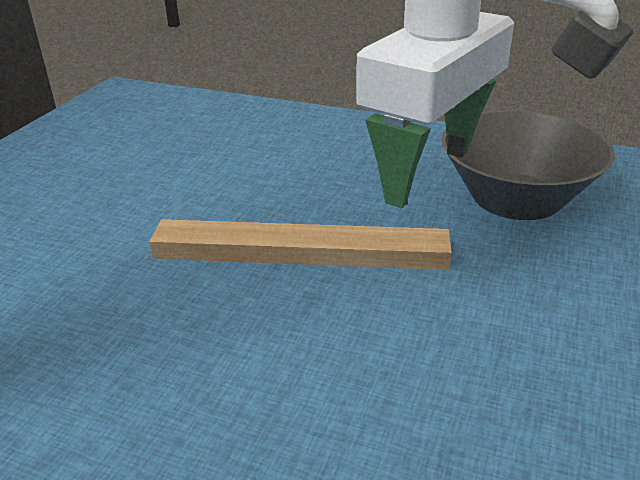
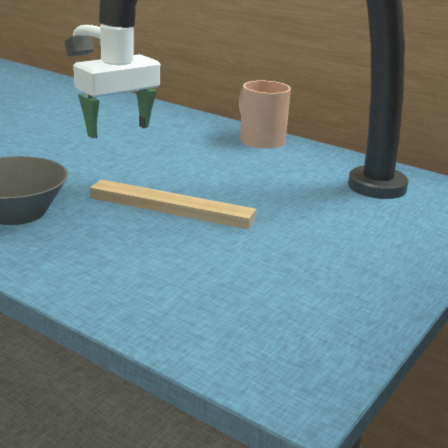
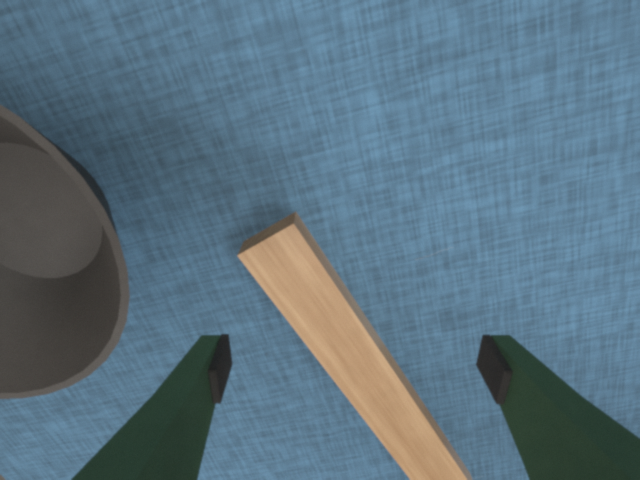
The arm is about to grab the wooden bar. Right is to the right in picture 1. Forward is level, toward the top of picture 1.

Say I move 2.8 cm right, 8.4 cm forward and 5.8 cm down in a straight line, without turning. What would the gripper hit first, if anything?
The bowl
